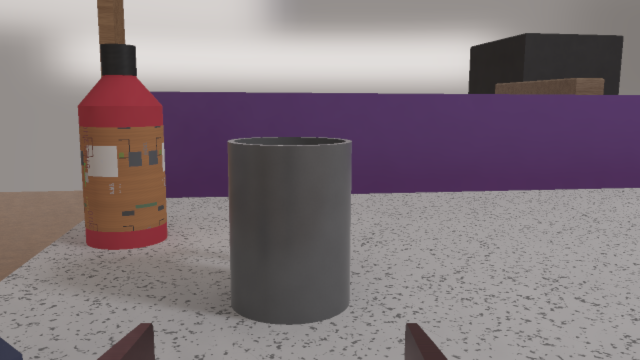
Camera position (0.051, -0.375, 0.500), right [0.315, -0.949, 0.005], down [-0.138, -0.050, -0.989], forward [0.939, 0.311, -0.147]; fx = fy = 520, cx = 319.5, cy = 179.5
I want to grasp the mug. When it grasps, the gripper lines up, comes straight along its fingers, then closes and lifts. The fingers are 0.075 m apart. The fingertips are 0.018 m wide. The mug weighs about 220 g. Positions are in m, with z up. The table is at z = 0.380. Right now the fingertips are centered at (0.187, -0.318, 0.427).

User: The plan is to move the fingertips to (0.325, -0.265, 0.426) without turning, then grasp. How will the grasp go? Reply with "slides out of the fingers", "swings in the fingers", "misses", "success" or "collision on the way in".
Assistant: success
